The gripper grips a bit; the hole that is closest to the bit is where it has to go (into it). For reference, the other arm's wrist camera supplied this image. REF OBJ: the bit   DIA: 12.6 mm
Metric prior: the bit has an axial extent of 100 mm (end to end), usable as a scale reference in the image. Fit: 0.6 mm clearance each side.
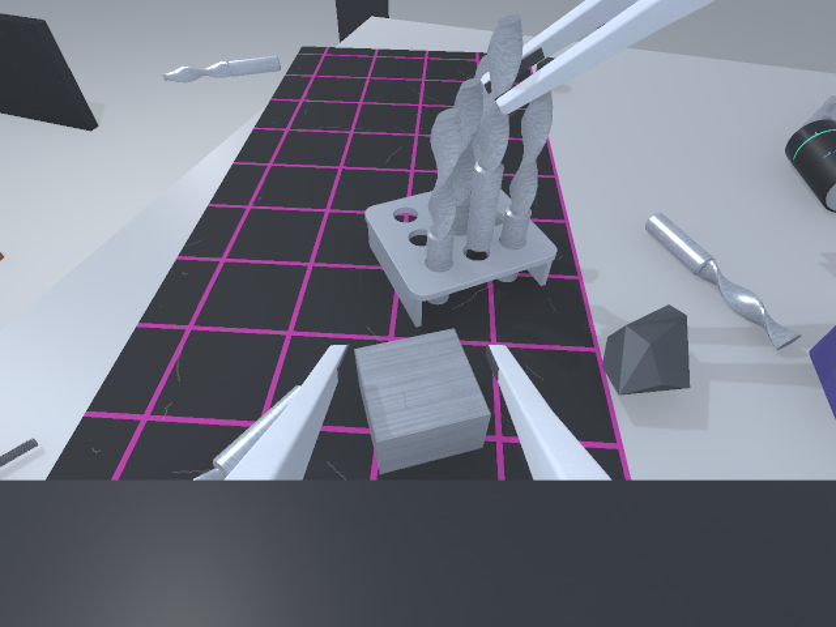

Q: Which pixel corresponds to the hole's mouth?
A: x=476, y=251
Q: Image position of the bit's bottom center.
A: x=478, y=245
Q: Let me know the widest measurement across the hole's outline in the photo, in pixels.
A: 27 px
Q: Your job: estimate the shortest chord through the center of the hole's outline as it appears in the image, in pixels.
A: 18 px
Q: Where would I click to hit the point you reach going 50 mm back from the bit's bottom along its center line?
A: x=491, y=153
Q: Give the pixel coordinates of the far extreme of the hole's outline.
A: x=477, y=242
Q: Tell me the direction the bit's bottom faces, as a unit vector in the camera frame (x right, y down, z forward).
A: [-0.01, 0.67, 0.75]
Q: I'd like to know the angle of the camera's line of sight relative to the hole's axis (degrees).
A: 50°
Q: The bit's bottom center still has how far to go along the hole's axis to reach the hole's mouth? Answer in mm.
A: 4.3 mm
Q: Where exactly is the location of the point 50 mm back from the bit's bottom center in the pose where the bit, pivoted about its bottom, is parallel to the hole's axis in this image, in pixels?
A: x=491, y=153
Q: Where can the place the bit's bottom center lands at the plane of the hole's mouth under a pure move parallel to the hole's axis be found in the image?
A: x=477, y=251
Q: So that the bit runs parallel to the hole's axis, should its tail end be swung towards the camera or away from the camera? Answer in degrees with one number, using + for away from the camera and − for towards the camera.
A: 0
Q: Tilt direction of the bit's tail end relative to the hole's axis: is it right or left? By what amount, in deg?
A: 0°
